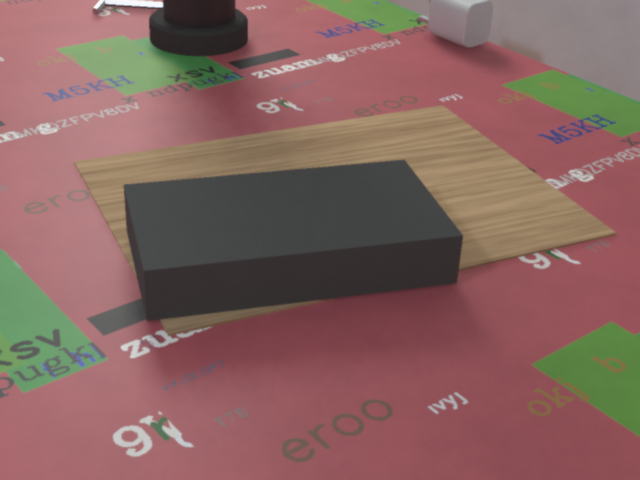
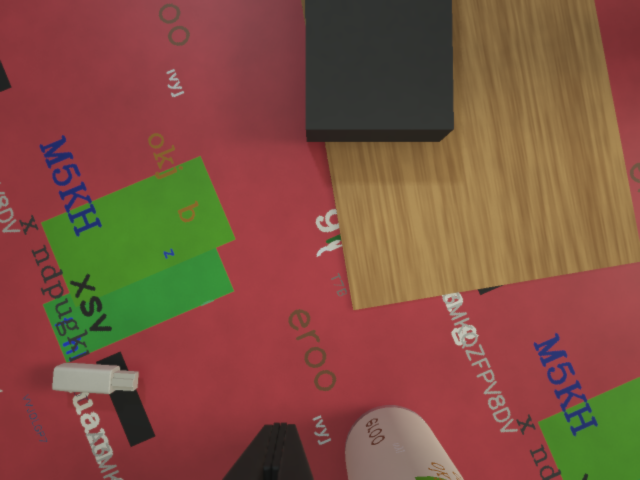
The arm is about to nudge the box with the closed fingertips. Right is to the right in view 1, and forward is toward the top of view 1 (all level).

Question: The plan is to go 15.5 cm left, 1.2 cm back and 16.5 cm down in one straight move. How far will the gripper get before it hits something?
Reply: About 22.0 cm
